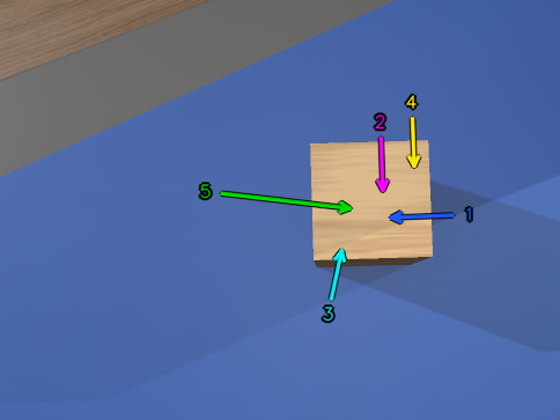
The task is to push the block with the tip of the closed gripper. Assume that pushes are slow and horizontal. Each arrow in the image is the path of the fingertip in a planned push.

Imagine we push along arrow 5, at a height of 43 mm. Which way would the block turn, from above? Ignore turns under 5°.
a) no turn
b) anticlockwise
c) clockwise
a
